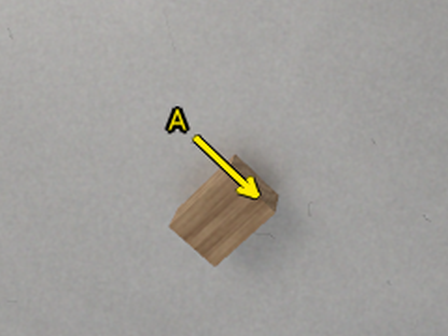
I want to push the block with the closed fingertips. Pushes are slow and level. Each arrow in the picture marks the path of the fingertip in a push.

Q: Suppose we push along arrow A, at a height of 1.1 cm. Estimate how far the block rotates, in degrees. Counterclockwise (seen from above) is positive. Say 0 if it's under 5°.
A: -53
